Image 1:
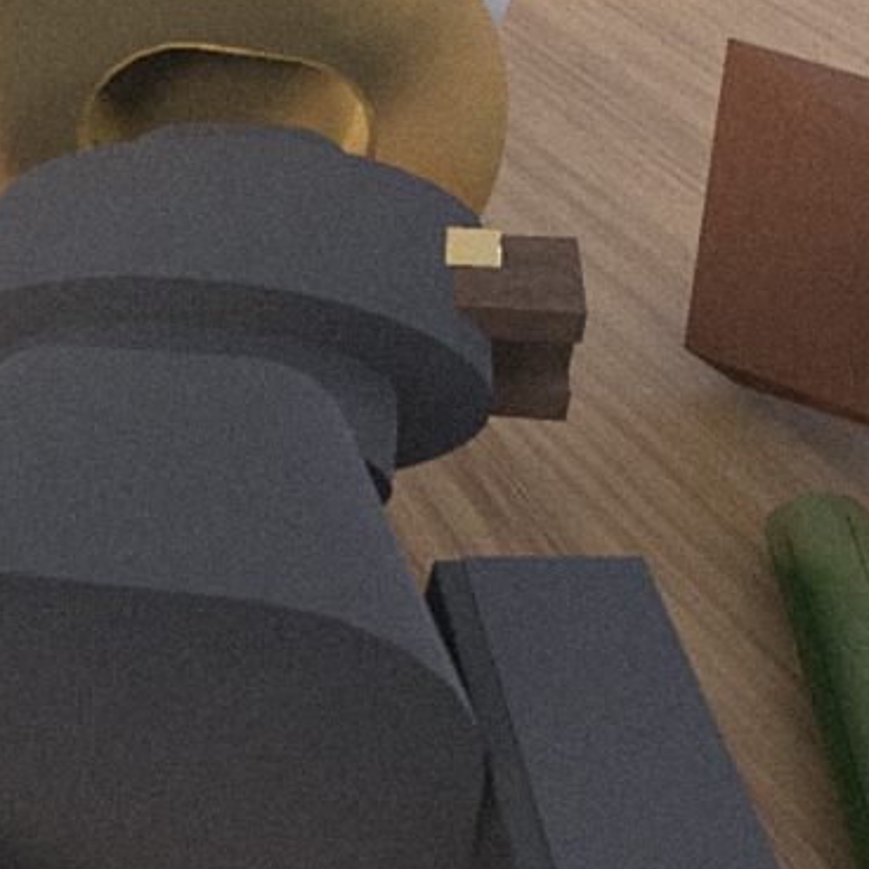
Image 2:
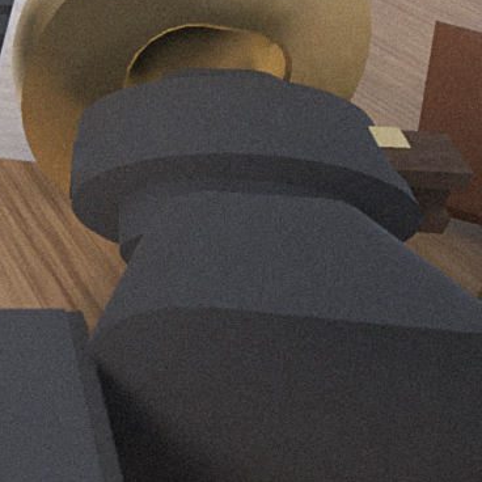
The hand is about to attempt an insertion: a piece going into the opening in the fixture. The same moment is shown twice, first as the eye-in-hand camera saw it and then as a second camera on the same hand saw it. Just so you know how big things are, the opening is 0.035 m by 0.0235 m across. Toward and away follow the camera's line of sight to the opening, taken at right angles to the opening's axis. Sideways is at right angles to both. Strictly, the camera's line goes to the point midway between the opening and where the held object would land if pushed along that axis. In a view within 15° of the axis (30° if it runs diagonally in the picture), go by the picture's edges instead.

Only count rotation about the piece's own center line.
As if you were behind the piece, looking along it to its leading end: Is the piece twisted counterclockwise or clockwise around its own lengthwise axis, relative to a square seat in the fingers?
Counterclockwise
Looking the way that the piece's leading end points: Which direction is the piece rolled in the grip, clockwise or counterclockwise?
Counterclockwise
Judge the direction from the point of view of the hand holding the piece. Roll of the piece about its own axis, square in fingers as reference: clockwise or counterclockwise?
Counterclockwise
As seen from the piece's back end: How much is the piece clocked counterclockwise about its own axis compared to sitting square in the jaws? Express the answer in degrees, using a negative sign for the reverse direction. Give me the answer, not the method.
5
